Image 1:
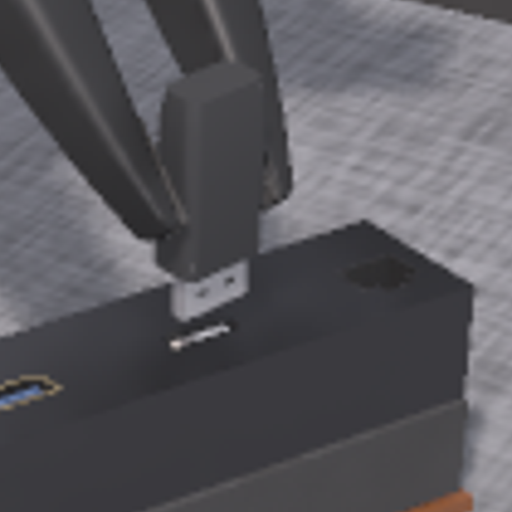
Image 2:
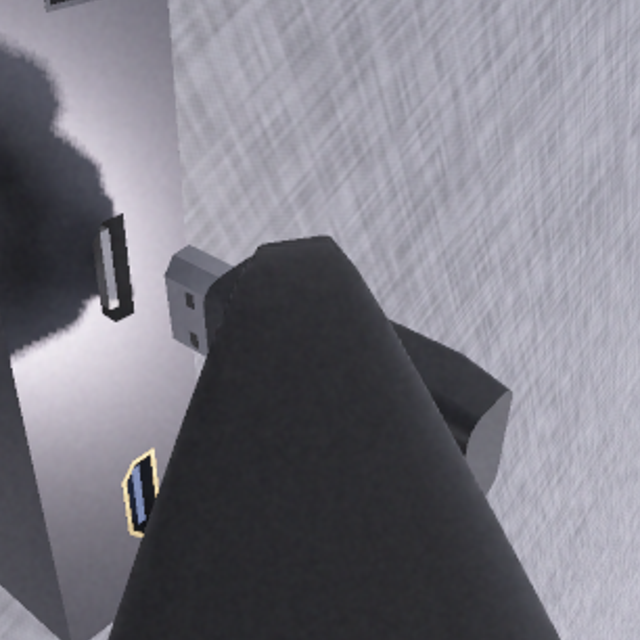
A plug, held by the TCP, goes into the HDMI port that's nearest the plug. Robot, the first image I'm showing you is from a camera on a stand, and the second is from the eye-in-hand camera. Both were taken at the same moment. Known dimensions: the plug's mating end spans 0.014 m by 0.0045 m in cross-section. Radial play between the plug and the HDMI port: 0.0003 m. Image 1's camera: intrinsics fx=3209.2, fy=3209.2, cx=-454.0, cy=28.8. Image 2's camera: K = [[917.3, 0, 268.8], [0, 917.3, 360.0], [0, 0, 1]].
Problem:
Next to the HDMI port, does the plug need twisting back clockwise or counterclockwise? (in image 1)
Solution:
clockwise
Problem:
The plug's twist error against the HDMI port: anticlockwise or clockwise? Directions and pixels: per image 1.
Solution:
The twist error is anticlockwise.
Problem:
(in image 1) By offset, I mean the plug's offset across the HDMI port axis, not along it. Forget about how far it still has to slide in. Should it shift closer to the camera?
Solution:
No
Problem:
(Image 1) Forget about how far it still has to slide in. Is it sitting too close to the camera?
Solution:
Yes
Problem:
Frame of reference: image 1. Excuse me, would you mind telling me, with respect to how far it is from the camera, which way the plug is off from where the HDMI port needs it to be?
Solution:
Too near the camera
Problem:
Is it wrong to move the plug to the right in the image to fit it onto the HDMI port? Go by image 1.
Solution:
Yes
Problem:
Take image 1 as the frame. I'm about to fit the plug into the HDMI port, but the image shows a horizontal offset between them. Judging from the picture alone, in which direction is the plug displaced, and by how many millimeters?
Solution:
Right, 0.6 mm.
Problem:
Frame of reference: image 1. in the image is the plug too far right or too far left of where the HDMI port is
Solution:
too far right
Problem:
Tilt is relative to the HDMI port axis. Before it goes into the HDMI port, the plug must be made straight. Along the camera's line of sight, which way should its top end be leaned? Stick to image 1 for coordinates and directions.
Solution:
Away from the camera
